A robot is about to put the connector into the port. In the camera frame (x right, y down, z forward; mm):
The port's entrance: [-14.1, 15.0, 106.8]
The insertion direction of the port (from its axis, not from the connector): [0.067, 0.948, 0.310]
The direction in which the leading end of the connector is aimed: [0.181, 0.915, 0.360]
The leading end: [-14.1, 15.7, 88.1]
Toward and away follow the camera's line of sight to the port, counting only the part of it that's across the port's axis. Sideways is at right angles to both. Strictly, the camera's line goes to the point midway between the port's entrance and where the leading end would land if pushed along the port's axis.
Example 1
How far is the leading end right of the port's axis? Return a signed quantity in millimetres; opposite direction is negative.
-3

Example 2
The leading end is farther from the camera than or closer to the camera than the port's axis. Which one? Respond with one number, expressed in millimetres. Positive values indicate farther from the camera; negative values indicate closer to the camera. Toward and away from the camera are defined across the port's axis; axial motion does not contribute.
-18

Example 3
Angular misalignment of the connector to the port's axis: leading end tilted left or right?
Right

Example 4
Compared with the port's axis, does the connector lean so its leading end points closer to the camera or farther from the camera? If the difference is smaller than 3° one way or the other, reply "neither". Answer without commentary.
neither
